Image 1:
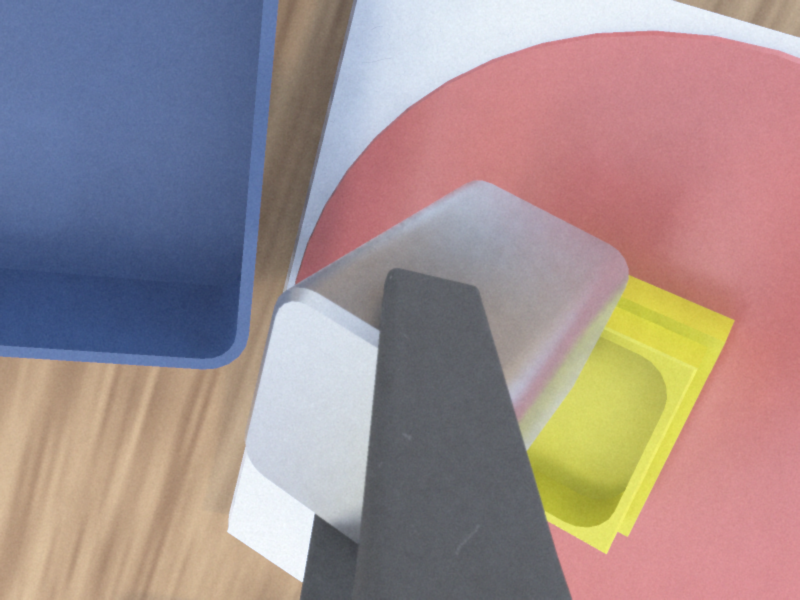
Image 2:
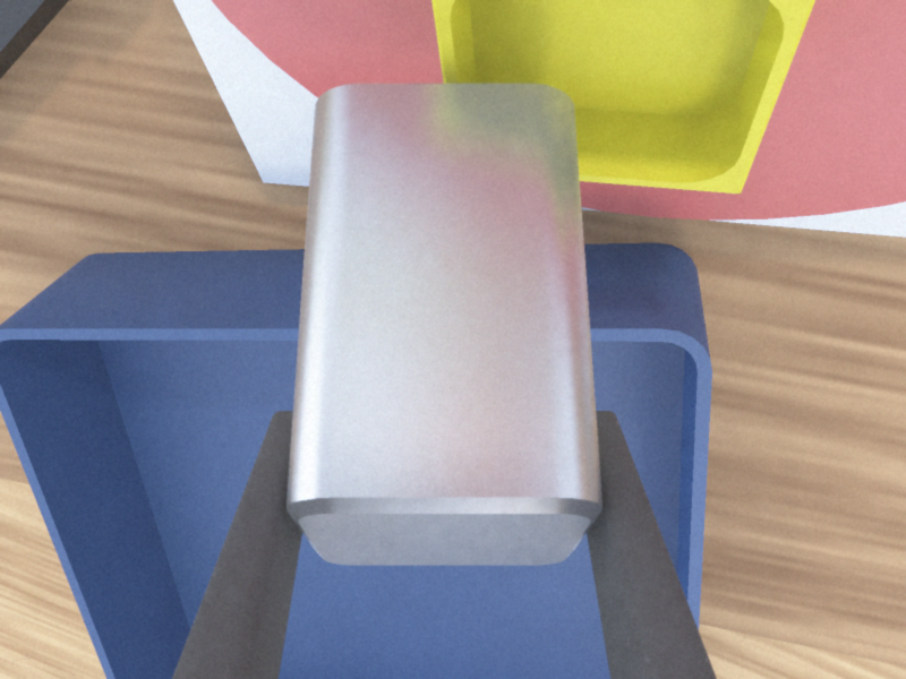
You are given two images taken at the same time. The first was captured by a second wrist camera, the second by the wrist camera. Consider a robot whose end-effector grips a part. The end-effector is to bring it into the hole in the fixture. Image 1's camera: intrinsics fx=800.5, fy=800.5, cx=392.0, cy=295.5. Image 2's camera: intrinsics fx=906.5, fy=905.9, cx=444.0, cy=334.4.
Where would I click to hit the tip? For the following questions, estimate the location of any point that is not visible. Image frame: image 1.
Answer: [516, 289]
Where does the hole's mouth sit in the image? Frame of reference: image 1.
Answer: [543, 413]
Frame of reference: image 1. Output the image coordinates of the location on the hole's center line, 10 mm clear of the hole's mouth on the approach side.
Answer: [523, 435]
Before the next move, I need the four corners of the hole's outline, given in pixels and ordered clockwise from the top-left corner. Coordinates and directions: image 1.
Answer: [486, 283], [681, 373], [599, 541], [429, 446]
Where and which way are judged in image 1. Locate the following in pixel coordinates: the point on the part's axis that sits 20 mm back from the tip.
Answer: [463, 340]
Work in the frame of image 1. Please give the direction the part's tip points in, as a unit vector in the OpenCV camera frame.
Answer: [0.51, -0.37, 0.78]
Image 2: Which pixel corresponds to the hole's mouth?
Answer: [605, 93]
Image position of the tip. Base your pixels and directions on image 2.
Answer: [444, 155]
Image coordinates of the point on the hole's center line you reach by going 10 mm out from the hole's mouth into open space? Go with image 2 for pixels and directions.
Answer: [597, 166]
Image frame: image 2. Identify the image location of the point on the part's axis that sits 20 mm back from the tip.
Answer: [444, 295]
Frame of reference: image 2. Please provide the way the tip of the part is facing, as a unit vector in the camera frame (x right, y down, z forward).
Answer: [0.00, -0.92, 0.40]
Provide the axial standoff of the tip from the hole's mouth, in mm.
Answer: 2.5
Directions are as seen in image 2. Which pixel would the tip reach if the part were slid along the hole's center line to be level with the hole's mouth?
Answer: [447, 138]
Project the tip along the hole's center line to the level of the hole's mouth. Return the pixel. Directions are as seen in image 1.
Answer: [522, 286]
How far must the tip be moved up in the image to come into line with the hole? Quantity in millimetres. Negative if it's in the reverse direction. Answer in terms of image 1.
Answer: -21.8
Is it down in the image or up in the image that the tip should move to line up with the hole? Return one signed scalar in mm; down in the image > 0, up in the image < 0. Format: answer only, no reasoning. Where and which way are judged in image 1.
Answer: 21.8
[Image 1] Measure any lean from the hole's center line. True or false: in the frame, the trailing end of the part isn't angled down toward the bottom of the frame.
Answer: False
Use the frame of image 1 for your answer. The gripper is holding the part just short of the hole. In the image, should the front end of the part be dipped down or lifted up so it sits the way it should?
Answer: down
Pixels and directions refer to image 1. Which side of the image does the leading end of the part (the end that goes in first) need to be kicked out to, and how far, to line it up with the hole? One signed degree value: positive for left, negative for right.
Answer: 2°
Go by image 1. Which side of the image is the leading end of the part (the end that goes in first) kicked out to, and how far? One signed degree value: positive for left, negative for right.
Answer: -2°
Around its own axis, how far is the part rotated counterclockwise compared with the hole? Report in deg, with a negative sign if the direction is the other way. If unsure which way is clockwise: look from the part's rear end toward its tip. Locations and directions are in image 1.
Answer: -5
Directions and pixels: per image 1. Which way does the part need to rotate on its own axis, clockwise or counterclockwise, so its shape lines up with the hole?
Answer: counterclockwise
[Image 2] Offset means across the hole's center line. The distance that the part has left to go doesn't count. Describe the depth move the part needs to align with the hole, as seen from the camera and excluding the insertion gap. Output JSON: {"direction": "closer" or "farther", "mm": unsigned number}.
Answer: {"direction": "closer", "mm": 13.1}
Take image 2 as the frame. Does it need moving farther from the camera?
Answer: No.
